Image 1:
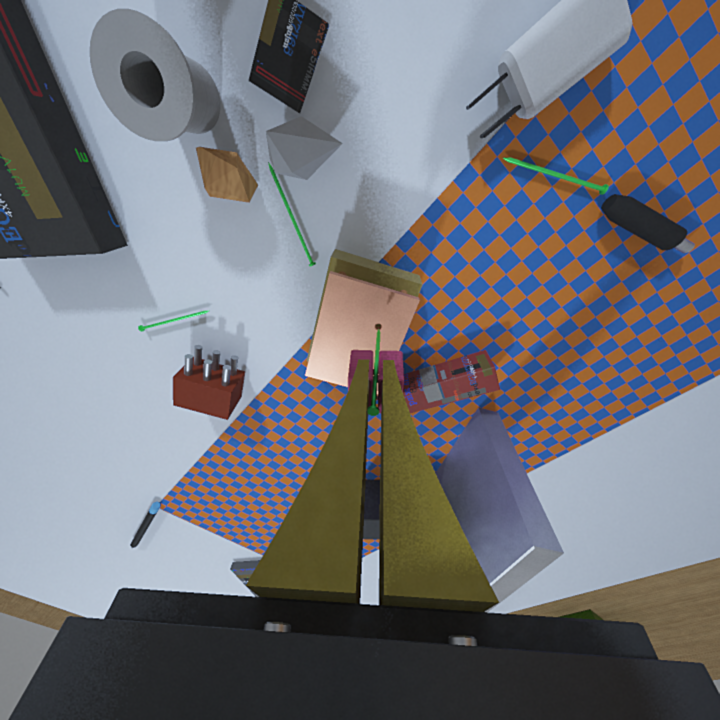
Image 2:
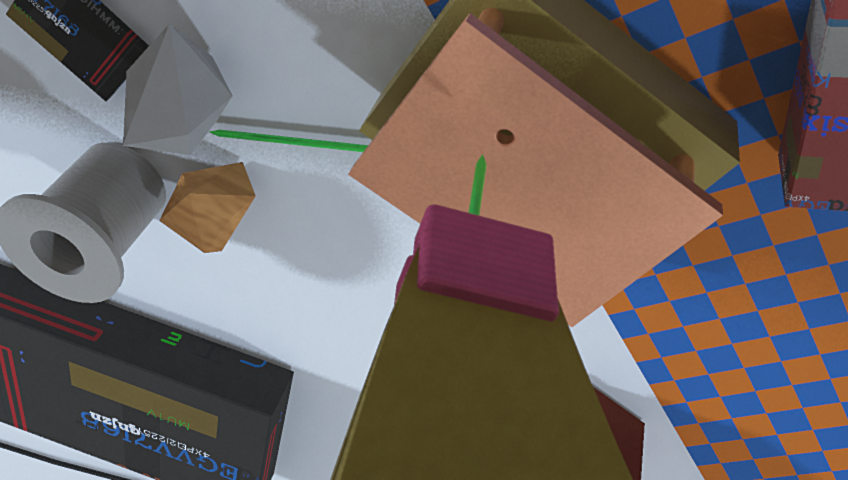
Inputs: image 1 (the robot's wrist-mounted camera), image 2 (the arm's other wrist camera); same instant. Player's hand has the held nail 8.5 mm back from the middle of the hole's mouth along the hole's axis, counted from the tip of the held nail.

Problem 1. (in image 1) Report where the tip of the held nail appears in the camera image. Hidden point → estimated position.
(378, 329)
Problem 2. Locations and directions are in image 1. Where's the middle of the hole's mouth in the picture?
(378, 326)
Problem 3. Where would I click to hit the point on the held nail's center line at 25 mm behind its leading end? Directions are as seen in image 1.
(376, 362)
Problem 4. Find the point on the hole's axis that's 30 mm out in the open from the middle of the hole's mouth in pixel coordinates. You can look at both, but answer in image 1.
(377, 357)
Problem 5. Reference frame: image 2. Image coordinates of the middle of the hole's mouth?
(504, 137)
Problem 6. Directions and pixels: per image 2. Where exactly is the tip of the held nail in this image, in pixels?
(482, 155)
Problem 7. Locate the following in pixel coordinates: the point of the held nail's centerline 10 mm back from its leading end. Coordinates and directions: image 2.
(477, 189)
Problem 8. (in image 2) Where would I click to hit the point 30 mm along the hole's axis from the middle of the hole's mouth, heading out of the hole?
(471, 234)
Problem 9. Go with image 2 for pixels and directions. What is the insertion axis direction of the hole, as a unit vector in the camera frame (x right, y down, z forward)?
[0.25, -0.63, 0.74]
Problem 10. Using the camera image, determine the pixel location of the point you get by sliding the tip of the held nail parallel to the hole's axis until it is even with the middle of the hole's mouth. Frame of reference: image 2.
(491, 130)
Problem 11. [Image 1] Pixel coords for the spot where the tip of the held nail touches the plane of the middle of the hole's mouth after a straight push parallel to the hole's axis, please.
(379, 321)
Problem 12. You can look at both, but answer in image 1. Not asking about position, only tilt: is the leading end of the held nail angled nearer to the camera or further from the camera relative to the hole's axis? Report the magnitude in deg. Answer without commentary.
7° nearer
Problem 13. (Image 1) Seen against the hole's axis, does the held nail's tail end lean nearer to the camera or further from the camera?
Further
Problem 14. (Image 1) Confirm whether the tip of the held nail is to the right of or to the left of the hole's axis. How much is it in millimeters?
0.3 mm right
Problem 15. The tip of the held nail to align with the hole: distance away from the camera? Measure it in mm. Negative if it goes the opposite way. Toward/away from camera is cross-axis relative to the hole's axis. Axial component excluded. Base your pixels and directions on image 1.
2.8
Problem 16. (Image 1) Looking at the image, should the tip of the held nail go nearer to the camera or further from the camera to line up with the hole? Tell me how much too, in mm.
2.8 mm further
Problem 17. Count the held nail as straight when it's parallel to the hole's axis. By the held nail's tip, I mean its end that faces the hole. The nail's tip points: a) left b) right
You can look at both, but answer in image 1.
b
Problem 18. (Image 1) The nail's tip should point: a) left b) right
a
